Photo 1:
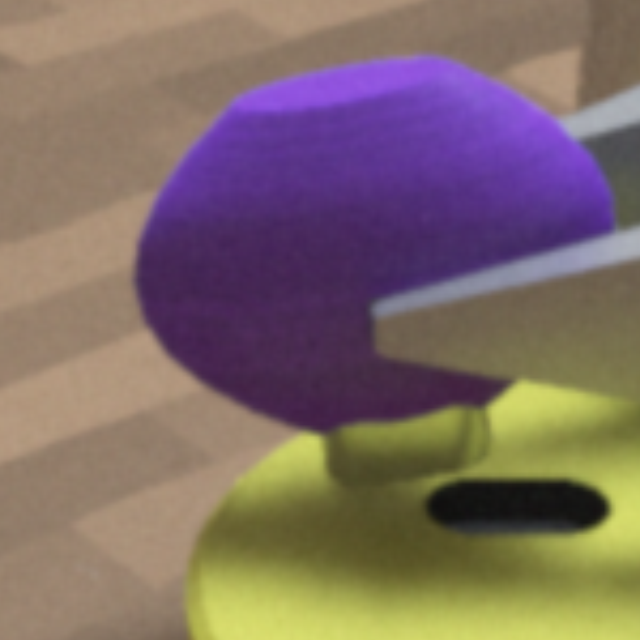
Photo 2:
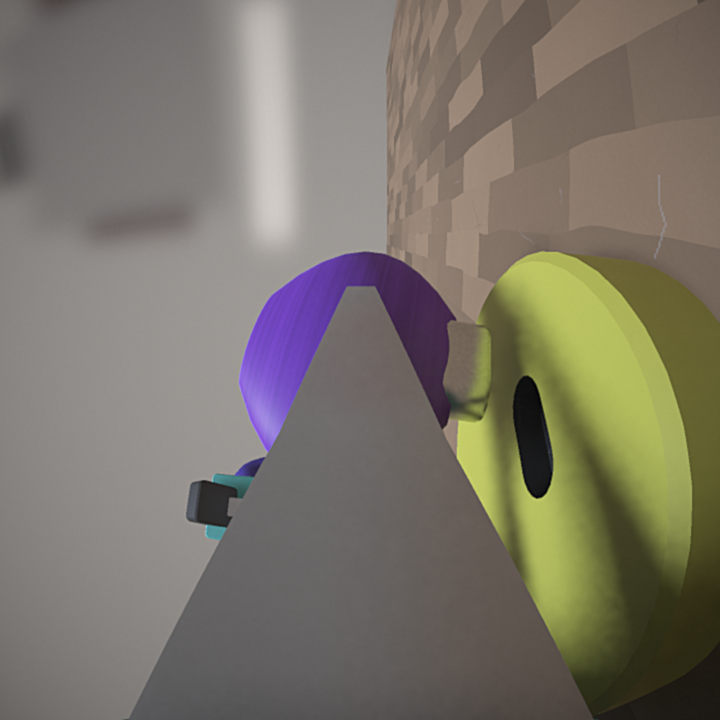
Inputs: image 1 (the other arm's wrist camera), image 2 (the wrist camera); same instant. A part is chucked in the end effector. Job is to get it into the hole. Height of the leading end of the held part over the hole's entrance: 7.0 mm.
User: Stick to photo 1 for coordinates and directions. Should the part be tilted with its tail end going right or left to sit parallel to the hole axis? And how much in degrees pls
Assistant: 11° right
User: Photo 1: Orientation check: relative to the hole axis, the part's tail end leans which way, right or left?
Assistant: left
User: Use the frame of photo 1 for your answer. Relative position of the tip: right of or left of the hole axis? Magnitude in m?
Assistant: 0.0138 m left
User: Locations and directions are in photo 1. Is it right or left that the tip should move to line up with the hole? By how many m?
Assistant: 0.0138 m right
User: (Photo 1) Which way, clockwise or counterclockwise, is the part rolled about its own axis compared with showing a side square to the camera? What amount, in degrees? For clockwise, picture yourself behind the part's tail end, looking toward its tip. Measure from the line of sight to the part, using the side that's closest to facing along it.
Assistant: 3° clockwise
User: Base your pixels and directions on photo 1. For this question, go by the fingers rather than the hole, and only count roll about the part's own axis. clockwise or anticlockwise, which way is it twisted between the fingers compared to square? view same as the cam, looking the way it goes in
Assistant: clockwise
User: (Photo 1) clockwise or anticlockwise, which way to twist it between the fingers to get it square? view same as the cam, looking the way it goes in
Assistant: anticlockwise
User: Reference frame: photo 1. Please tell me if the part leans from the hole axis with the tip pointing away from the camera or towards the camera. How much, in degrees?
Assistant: 1° away
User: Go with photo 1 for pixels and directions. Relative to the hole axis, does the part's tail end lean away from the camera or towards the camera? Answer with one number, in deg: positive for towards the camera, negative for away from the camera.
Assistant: 1
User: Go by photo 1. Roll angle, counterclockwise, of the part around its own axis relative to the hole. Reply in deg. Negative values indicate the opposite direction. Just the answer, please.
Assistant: 0
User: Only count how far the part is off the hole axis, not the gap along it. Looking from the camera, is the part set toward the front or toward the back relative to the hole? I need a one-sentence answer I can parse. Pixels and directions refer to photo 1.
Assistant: It is set toward the front.
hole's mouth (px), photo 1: (518,505)
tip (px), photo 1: (409,458)
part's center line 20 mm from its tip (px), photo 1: (382,307)
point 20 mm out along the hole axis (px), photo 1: (529,358)
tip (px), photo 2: (483,373)
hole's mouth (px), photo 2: (531,435)
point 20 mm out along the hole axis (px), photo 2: (425,440)
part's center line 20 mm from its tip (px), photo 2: (384,357)
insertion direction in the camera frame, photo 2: [1.00, 0.00, 0.00]
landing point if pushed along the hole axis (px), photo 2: (516,372)
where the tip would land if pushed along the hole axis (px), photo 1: (408,508)
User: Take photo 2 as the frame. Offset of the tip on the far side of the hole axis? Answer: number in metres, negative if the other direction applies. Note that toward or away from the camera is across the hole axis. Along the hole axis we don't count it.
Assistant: 0.0066
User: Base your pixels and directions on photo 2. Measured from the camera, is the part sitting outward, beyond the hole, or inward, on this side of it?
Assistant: Outward
